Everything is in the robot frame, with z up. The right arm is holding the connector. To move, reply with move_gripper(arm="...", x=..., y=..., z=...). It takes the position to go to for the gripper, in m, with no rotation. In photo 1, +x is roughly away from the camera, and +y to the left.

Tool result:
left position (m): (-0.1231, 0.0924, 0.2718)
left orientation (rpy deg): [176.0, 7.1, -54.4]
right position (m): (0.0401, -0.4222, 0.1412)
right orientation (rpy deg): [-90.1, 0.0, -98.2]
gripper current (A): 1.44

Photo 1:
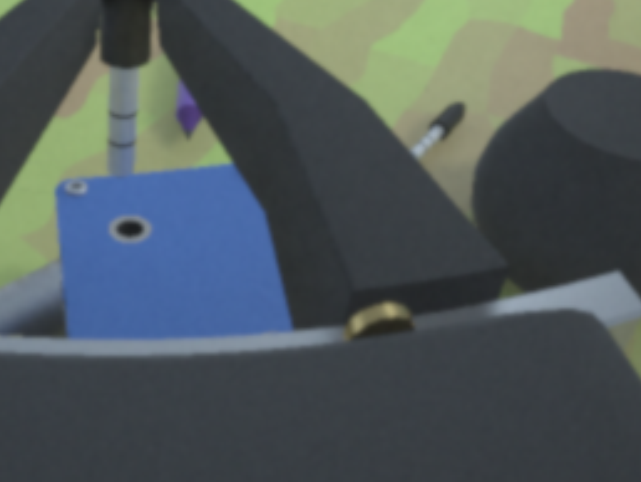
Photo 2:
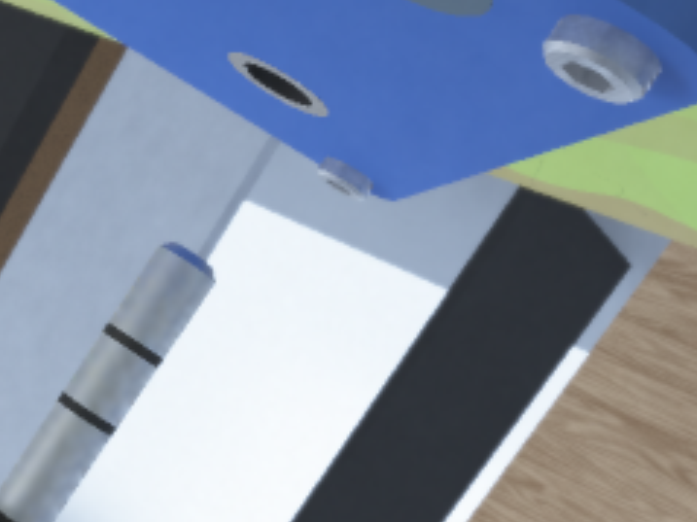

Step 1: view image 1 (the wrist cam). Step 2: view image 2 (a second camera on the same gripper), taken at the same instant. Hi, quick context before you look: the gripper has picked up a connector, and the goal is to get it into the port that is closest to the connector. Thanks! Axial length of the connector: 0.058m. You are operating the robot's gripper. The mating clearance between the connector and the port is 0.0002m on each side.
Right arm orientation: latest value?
[-90.1, 0.0, -98.2]
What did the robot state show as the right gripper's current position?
(0.0401, -0.4222, 0.1412)
